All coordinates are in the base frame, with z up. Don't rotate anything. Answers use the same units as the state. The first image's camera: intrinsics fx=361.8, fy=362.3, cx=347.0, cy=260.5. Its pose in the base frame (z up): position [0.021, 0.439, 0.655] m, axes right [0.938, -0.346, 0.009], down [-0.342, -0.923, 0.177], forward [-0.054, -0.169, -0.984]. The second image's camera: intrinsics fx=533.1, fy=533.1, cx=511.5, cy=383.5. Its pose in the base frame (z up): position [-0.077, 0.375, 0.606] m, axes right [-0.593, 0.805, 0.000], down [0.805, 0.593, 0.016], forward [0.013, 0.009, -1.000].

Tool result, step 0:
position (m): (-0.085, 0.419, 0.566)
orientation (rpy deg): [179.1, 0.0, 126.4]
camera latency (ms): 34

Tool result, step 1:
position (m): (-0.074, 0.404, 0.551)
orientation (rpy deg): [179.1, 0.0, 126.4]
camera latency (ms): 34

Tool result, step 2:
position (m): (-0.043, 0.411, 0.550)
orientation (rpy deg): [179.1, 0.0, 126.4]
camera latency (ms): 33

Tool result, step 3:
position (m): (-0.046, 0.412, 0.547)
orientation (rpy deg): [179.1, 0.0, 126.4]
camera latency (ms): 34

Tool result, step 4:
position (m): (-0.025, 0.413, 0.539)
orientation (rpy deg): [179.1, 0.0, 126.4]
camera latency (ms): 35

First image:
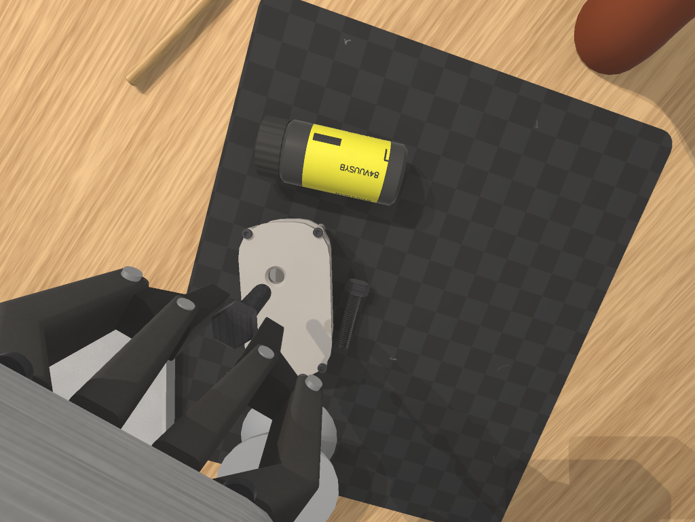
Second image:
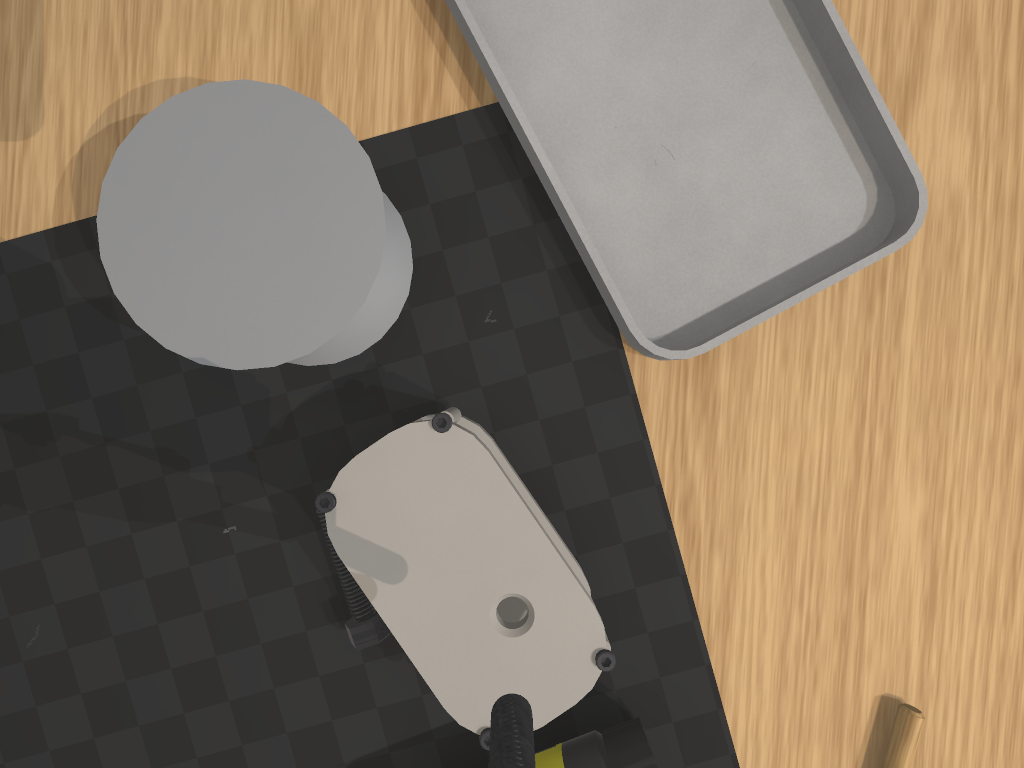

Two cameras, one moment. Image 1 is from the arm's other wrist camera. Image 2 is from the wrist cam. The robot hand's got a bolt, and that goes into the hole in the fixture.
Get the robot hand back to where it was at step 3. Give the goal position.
(-0.046, 0.412, 0.547)
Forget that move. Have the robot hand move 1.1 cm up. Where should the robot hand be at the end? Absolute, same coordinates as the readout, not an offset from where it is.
(-0.025, 0.413, 0.550)
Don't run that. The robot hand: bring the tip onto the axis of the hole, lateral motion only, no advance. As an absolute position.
(-0.027, 0.412, 0.539)
